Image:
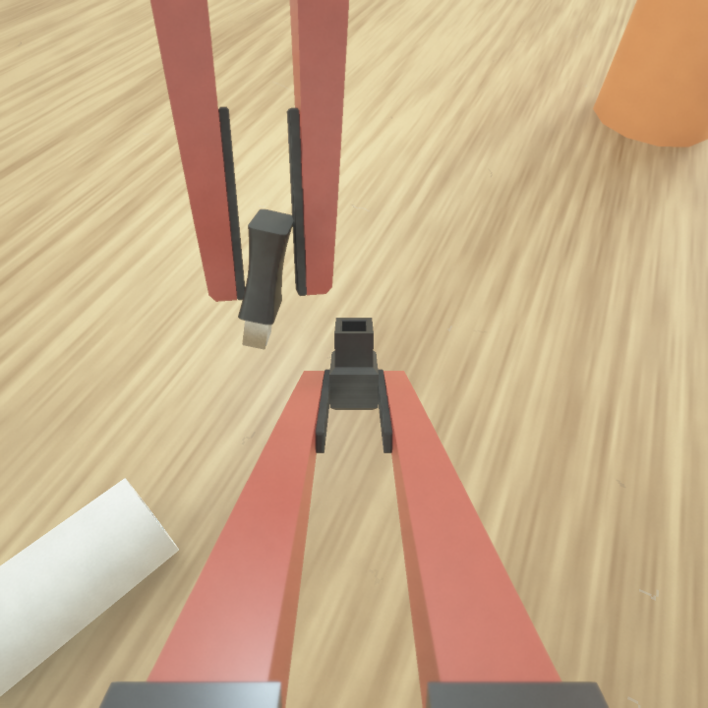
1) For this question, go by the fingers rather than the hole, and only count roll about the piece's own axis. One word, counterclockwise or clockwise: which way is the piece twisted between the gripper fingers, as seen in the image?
clockwise

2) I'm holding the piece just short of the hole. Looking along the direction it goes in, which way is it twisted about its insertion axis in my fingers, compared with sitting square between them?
Clockwise

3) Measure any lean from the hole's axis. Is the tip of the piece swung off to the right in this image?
No.

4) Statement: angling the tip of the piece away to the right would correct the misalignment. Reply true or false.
true

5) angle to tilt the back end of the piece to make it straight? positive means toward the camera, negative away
-9°

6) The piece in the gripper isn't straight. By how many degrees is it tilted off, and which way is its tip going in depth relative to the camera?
9°, tip away from the camera

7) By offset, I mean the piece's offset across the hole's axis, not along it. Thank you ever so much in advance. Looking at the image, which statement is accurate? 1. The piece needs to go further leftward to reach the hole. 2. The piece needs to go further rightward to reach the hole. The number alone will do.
2

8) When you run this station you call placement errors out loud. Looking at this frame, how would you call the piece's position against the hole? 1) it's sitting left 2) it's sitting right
1

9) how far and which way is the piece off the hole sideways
26.2 mm left

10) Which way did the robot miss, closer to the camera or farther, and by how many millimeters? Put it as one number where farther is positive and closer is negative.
-13.2 mm

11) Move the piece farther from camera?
Yes
